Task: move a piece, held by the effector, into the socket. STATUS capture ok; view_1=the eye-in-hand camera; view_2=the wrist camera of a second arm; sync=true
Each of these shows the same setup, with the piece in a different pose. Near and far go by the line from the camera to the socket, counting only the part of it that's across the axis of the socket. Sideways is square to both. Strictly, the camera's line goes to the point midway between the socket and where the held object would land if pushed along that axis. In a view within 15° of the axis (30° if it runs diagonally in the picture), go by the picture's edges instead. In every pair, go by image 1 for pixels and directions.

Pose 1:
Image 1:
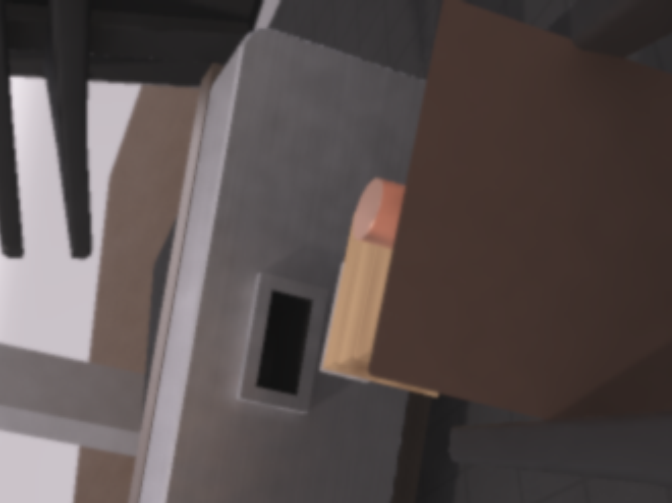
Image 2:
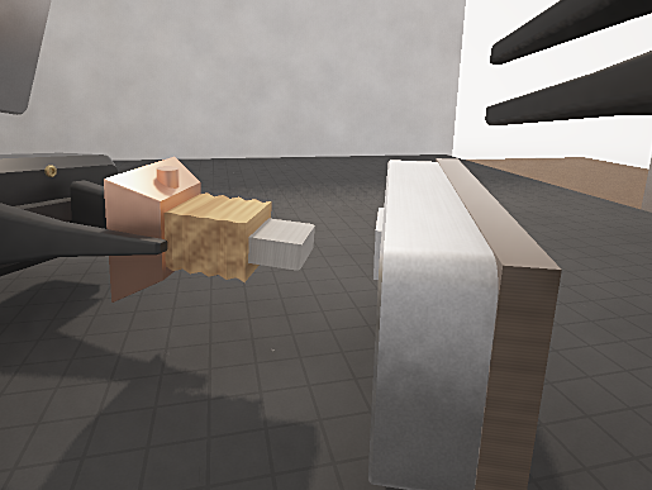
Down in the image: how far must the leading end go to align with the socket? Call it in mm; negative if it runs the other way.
-1.5
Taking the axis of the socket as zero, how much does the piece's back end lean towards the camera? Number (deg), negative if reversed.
+4
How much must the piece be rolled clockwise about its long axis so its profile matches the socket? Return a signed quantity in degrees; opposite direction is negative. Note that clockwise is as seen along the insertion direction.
-1
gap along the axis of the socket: 23.2 mm

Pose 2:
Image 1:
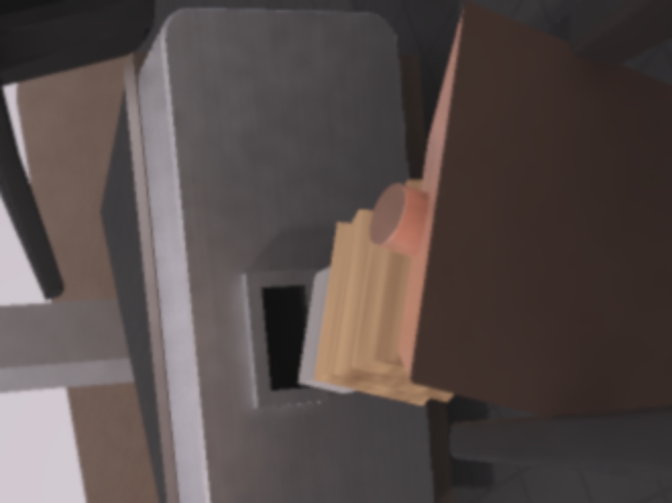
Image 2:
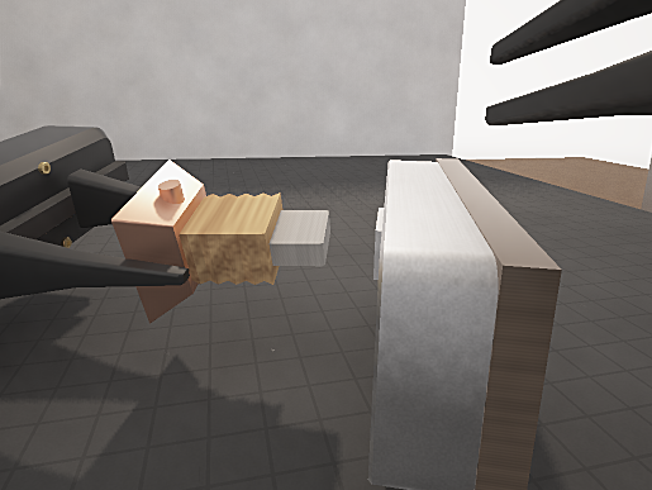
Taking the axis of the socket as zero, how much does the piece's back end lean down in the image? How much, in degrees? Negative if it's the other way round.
-1
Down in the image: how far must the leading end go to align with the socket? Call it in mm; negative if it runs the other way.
-1.8
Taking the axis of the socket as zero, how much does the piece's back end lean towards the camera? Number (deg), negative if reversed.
-4
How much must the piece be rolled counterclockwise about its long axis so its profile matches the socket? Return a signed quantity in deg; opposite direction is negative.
+16
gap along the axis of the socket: 16.9 mm

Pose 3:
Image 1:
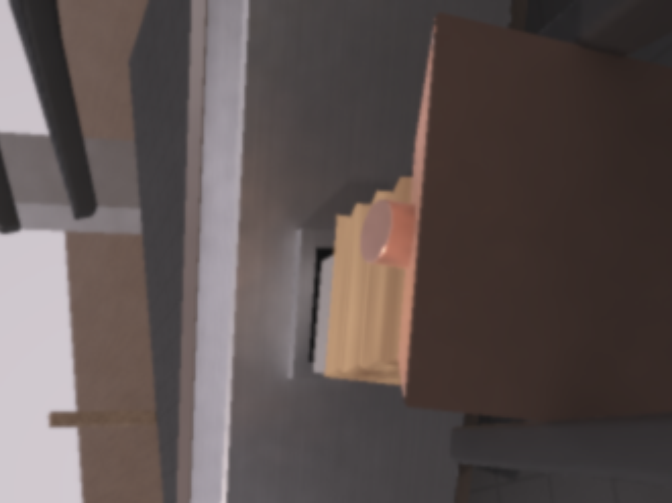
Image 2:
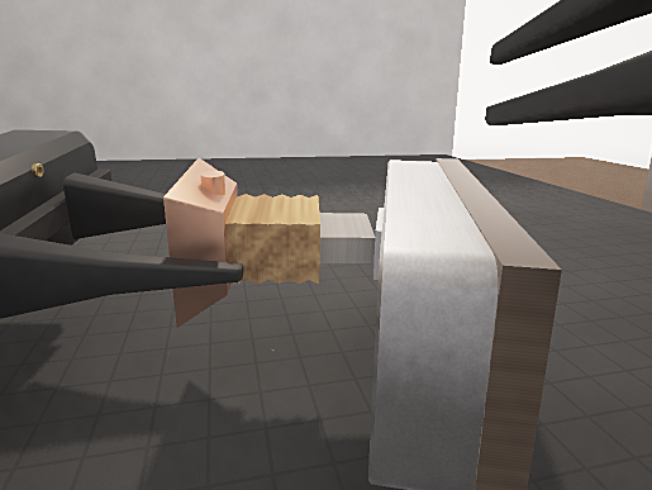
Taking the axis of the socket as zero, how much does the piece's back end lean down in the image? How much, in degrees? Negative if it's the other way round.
-11
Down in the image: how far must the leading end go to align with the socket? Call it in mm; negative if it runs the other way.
-2.5
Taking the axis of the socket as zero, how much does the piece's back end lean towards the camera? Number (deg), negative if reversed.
+1
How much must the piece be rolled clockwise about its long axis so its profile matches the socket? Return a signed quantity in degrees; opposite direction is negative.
-6
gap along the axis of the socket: 2.2 mm
